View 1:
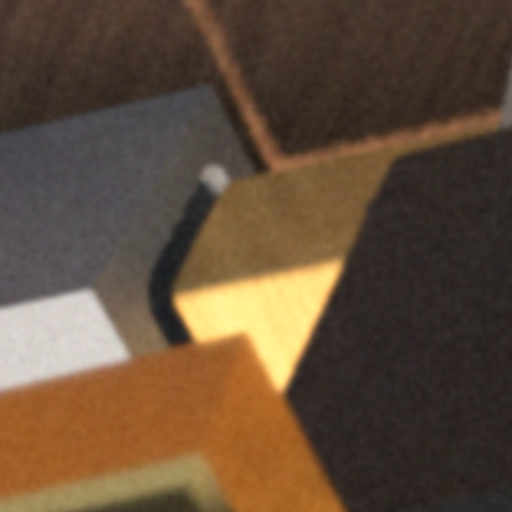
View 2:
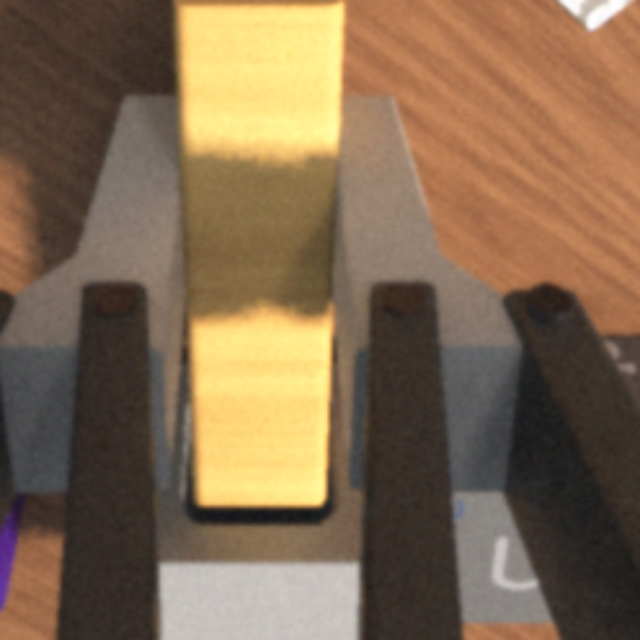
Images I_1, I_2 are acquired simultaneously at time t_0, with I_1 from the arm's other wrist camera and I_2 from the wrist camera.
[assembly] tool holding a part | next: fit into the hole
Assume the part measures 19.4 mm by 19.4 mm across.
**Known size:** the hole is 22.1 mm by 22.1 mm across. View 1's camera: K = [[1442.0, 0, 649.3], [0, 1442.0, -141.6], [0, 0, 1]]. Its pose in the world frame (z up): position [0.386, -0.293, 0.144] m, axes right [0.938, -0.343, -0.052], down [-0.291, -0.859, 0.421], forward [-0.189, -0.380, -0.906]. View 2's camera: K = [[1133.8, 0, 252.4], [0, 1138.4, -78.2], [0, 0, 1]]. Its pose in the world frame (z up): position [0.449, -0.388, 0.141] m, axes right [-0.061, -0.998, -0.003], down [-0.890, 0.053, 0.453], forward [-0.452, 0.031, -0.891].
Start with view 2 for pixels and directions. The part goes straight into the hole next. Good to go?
Yes. It's lined up and straight, so guide it straight in.

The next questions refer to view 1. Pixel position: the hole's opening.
(223,300)

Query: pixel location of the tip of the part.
(237,298)

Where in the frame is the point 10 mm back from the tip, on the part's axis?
(319,280)

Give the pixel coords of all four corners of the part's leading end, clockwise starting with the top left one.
(229,175), (294,302), (245,428), (170,292)

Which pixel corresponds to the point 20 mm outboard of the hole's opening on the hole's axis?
(389,265)

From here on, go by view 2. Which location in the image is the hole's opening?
(259,455)

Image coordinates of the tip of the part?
(259,448)

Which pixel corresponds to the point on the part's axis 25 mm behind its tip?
(258,329)

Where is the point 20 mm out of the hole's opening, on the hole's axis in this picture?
(259,362)

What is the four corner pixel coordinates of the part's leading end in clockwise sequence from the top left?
(199,396), (319,396), (325,505), (193,505)

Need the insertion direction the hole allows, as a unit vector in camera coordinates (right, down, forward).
[0.00, 0.89, 0.45]

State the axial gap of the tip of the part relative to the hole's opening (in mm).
1.8

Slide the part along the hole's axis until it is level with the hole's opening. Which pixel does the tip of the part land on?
(259,456)

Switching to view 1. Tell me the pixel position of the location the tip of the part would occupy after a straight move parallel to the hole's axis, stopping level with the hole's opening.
(222,301)
